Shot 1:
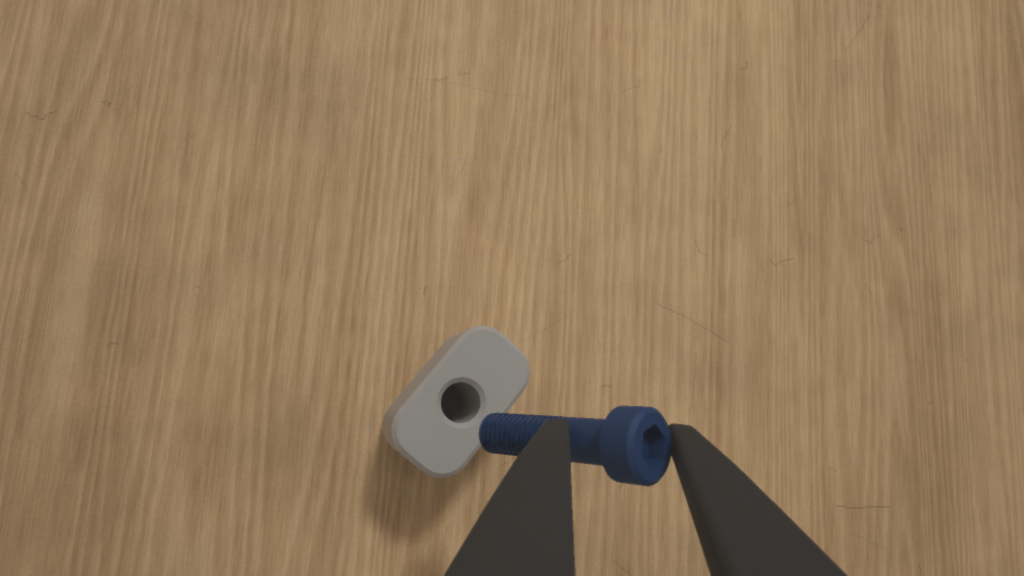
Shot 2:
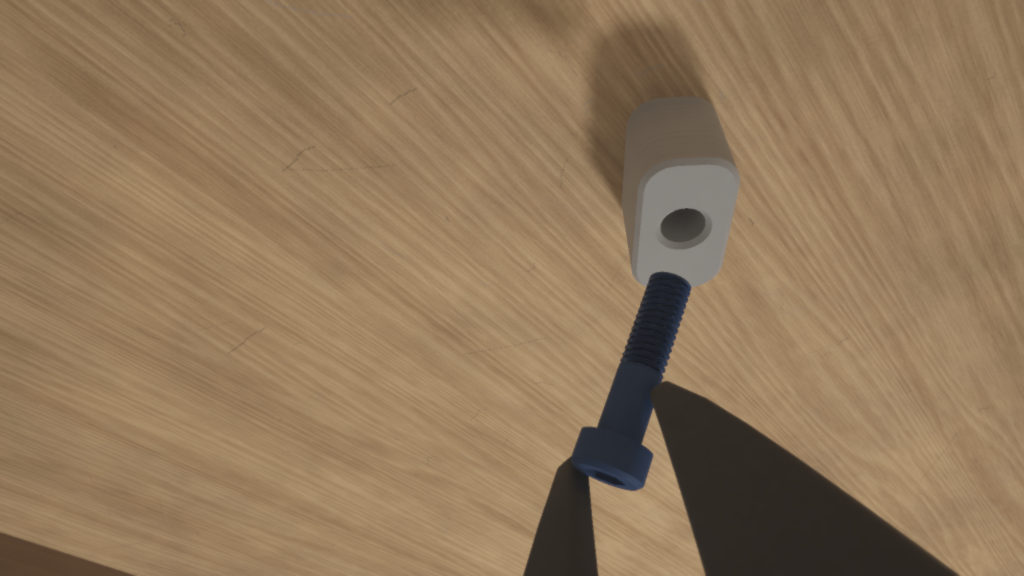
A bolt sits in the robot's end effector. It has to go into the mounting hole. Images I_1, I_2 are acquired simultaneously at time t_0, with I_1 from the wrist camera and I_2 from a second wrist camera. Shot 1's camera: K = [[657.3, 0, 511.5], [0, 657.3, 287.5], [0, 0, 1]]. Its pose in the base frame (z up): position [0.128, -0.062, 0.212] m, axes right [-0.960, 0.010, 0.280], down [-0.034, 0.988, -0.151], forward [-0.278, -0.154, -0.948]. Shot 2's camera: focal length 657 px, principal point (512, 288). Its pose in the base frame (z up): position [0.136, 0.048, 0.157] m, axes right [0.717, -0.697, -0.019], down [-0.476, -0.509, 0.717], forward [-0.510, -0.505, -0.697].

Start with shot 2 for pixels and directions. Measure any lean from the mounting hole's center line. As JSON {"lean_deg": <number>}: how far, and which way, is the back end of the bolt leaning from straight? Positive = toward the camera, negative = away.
{"lean_deg": -11.9}

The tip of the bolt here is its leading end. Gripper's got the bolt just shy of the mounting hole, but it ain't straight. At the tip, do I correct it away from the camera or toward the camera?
Away

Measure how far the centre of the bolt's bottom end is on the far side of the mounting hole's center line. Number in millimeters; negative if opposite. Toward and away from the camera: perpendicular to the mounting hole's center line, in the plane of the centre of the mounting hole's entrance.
-5.1

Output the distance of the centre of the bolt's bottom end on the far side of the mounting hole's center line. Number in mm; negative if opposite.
-5.1

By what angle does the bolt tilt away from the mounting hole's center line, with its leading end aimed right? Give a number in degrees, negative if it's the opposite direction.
26.3

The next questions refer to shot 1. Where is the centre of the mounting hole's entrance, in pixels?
(461, 402)

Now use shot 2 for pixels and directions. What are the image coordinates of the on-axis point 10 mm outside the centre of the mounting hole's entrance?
(690, 256)

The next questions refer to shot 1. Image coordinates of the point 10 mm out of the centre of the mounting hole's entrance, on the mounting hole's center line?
(469, 403)

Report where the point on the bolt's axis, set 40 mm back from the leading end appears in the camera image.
(626, 444)

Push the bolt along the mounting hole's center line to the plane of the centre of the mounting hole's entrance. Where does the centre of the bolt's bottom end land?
(472, 428)

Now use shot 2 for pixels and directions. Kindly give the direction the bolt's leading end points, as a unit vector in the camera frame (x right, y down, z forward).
[0.38, -0.85, 0.38]

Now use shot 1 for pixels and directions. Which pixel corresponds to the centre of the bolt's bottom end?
(492, 432)

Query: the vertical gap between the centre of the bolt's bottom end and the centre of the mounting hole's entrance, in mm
22.1 mm

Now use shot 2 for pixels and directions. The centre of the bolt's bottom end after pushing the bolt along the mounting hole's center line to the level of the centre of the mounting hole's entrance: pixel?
(657, 219)

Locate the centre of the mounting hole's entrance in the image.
(683, 229)

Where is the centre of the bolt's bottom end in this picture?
(670, 282)

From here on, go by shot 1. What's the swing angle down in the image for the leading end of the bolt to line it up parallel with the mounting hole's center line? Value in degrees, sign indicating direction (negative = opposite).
0.9

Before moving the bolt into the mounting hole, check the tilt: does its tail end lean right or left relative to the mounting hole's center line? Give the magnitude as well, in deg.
Right, 28.7°

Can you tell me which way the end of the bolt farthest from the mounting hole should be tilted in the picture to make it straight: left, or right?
Left
